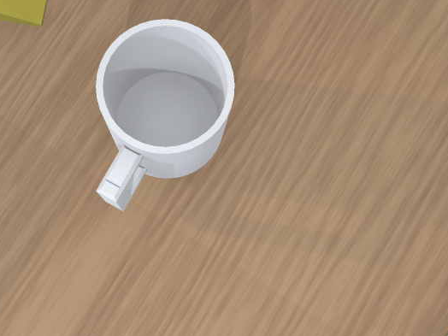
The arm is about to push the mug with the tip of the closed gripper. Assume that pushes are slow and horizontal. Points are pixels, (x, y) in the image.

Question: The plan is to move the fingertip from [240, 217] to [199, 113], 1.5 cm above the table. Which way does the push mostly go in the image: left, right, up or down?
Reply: up

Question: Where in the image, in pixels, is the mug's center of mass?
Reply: [161, 118]

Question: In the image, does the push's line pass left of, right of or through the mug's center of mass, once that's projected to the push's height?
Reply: Right of it

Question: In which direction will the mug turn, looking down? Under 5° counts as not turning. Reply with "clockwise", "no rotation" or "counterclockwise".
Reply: counterclockwise
